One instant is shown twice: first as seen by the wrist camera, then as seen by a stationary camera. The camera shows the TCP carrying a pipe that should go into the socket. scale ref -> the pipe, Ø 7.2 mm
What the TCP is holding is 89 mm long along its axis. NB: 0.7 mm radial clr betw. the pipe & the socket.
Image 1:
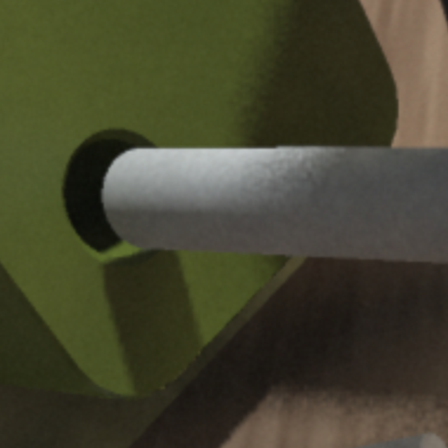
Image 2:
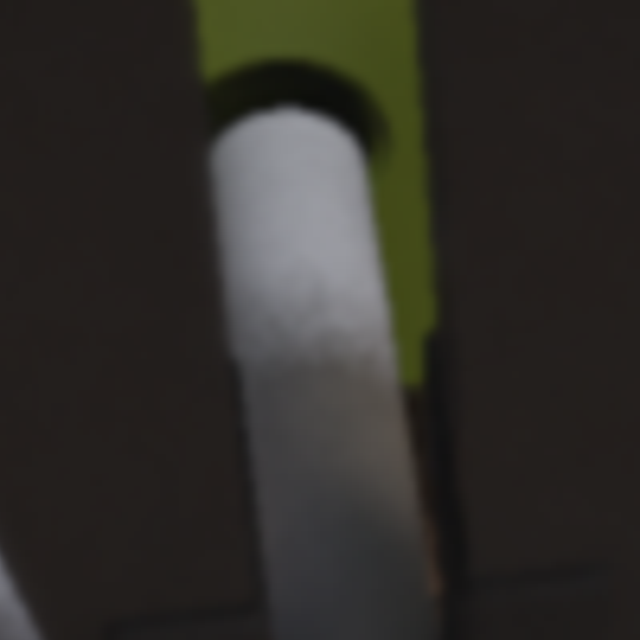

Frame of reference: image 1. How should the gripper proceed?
It's lined up and straight, so push it straight in.

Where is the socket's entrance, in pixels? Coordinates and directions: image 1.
[122, 198]

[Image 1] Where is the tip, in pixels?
[145, 198]

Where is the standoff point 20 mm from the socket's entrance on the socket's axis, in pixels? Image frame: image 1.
[326, 202]

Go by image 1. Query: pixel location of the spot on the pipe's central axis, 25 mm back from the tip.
[414, 204]

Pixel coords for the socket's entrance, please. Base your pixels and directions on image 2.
[279, 150]

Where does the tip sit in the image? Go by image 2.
[283, 179]

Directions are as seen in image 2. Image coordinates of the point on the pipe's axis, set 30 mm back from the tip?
[340, 558]

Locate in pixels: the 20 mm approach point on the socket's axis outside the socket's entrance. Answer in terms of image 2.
[316, 395]

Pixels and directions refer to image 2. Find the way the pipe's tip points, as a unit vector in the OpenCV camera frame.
[-0.27, -0.55, 0.79]

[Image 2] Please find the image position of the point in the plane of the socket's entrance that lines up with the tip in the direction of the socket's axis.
[279, 150]

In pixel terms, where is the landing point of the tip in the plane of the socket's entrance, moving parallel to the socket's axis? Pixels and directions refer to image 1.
[122, 198]
